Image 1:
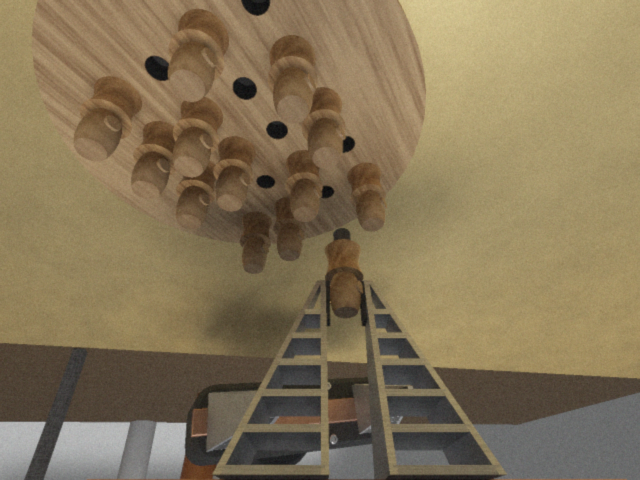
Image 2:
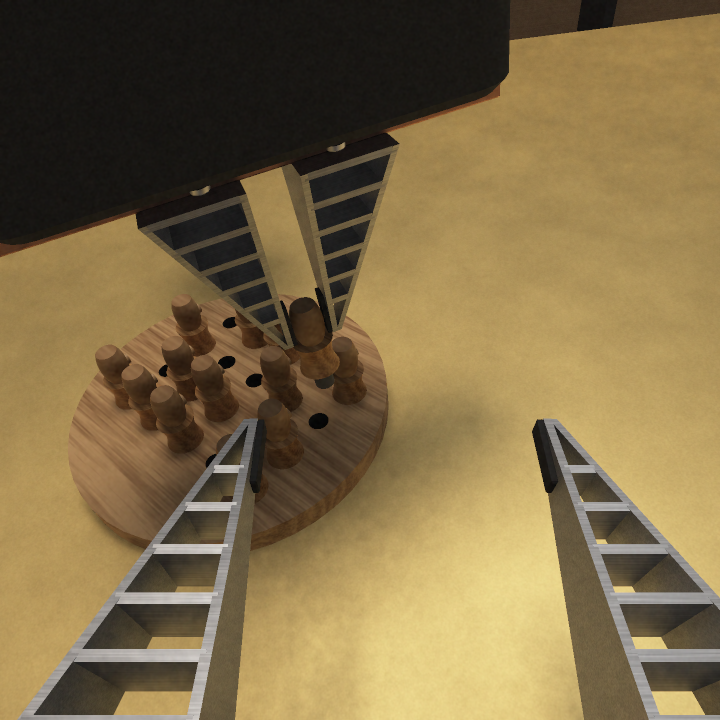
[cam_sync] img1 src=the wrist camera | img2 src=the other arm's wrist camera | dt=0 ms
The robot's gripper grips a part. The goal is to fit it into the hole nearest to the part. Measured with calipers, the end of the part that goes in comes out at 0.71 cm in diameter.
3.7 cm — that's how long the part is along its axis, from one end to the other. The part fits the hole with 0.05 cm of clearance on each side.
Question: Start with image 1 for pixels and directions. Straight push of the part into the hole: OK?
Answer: No. Swing the part's rear end 2° right and 3° away from the camera, pivoting on its tip. Shift the part 5.4 mm left and 2.3 mm towards the camera. Then push it straight in.
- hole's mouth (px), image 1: (325, 192)
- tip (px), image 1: (341, 233)
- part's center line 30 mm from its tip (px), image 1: (345, 295)
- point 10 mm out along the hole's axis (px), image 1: (326, 208)
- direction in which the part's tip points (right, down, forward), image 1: [0.00, -0.77, 0.64]
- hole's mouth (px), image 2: (318, 421)
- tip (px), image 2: (325, 382)
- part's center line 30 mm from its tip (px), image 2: (306, 320)
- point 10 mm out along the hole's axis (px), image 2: (314, 405)
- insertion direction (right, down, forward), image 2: [0.10, 0.69, 0.72]
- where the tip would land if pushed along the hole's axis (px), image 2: (333, 419)
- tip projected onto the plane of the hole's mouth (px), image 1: (337, 194)
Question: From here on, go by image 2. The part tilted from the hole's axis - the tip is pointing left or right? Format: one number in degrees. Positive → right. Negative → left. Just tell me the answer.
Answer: +3
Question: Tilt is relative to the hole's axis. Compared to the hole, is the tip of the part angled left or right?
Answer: Right.
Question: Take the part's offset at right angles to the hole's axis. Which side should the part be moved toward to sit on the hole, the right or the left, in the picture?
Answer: left
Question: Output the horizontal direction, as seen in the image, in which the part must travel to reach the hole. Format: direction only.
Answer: left
